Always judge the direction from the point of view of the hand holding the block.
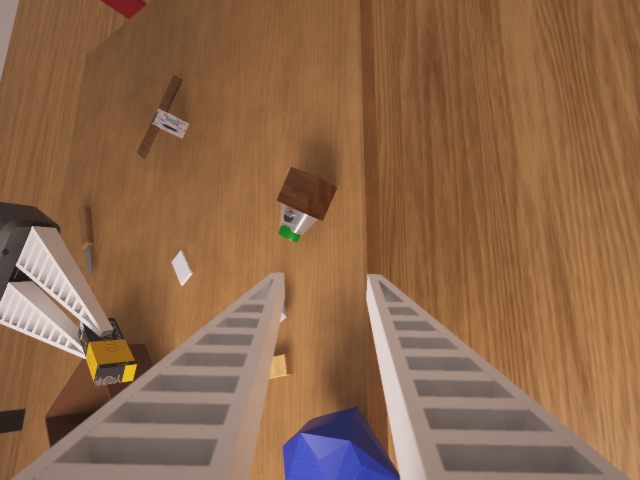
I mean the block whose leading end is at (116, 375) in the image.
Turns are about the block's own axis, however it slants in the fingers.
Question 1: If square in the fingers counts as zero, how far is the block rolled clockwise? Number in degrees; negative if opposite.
+10
